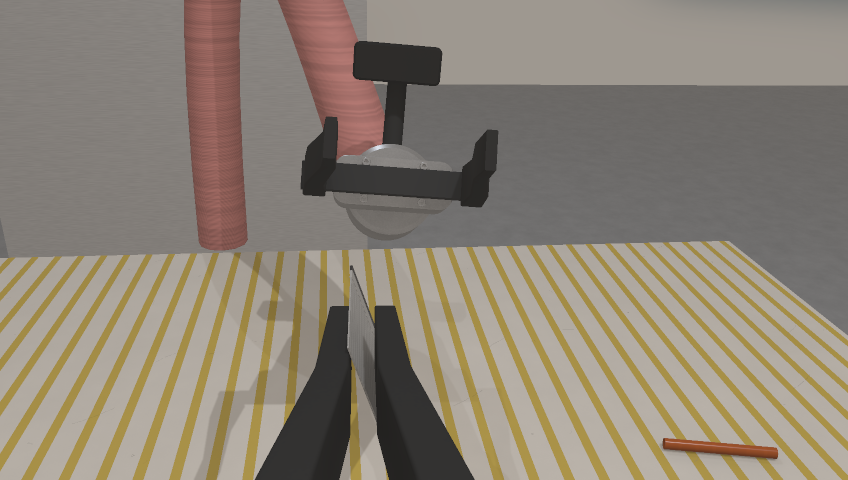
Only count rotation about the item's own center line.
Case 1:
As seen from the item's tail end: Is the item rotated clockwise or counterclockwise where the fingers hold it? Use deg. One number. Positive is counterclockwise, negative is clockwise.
+19.0
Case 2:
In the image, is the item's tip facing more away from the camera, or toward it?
Away
